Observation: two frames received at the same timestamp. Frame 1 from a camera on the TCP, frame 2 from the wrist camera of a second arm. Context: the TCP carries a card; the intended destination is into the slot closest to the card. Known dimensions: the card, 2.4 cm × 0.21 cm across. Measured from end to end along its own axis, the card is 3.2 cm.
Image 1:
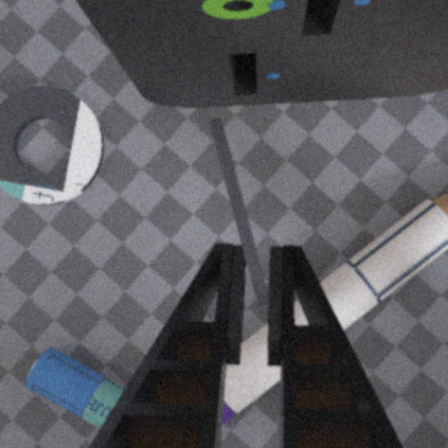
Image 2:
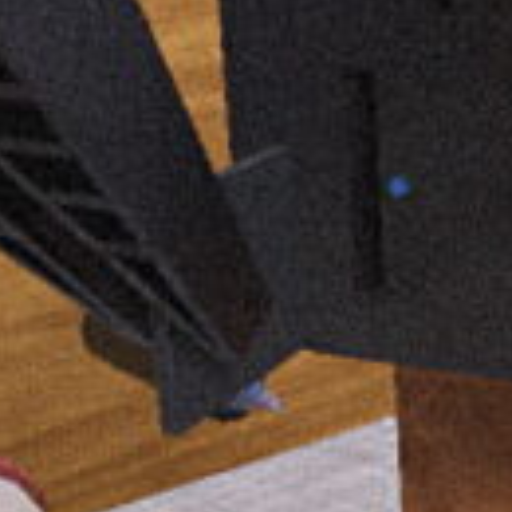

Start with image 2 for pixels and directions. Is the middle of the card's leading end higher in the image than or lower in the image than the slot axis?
lower

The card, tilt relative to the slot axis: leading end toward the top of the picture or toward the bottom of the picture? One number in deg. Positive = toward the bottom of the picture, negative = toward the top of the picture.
-4

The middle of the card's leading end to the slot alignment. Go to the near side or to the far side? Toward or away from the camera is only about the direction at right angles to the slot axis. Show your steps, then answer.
Image 2: leading end at (289, 249), slot at (364, 183)
Image 1: leading end at (219, 132), slot at (244, 76)
Let g be the gap along the axis, d the offset away from image 2's camera, and s the offset downward in image 2
s ≈ 4.2 mm
In image 2 it looks 10.7 mm out along the axis: 0.59 g + 0.81 d - 0.01 s = 10.7
In image 1 it looks 9.7 mm out along the axis: 0.96 g + 0.1 d + 0.25 s = 9.7
Solving: g = 8.3 mm, d = 7.2 mm
=> near side

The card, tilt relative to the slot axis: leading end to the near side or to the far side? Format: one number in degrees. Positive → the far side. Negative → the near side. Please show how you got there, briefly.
Leading end at (289, 249)
30 mm back along its center line: (168, 319)
If it were straight, that would be at (118, 313)
The difference has a component of 39.8 px to the near side
At about 7.03 px/mm, that's 39.8 / 7.03 = 5.7 mm
Its rear end leans asin(5.7 / 30) = 11° that way, so its leading end points to the far side
=> 11
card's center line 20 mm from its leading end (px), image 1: (247, 237)
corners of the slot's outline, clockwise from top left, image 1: (228, 54), (256, 52), (257, 94), (235, 95)
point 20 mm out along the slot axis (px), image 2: (260, 219)
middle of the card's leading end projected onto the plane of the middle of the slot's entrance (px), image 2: (330, 234)
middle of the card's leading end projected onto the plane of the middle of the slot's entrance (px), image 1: (216, 87)
